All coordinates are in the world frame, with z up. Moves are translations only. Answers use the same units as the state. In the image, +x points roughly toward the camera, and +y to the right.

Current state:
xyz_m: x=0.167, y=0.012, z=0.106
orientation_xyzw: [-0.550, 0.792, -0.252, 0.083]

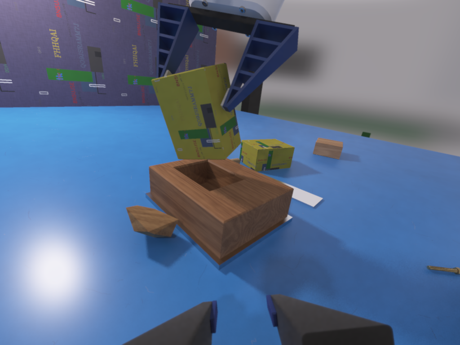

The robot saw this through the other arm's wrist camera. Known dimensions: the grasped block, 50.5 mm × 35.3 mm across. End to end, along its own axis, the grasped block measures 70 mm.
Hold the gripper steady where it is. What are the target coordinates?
x=0.167, y=0.012, z=0.106
